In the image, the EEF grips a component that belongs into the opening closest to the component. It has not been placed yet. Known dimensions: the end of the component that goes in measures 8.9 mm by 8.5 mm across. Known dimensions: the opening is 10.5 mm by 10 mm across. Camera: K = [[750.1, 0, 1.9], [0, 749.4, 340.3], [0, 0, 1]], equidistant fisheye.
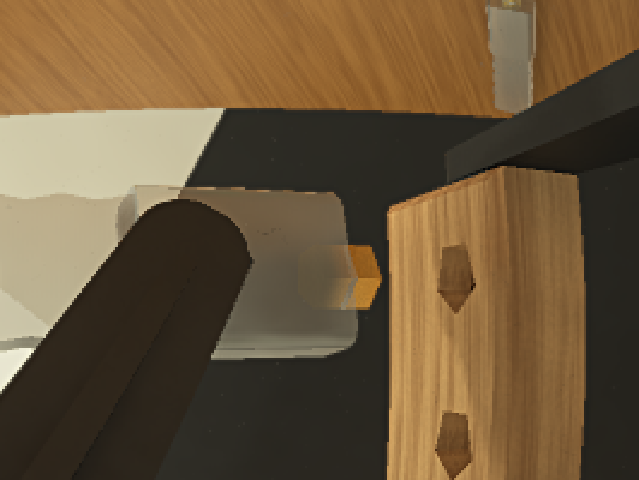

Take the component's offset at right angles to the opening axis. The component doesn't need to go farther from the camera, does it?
No, it doesn't.

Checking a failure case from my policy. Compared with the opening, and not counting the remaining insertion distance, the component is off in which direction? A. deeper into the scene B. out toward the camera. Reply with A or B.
A

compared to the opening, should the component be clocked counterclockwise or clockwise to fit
clockwise

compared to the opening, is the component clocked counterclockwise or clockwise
counterclockwise

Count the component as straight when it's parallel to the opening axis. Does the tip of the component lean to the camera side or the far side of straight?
It leans to the far side, by 5°.

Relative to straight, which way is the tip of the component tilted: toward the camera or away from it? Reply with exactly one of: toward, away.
away
